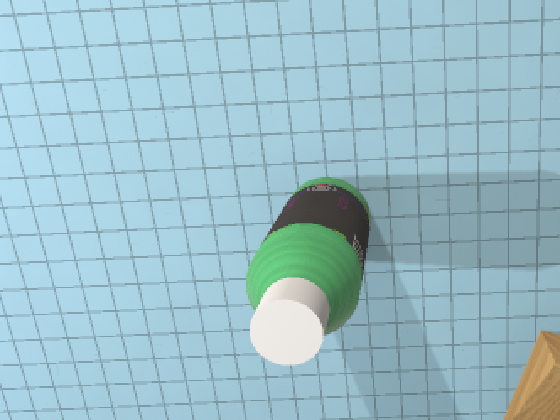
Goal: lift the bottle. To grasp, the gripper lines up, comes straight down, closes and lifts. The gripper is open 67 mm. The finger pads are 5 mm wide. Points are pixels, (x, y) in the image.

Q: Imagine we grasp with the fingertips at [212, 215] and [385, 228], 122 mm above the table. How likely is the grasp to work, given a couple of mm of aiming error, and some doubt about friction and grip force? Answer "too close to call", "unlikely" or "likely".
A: unlikely
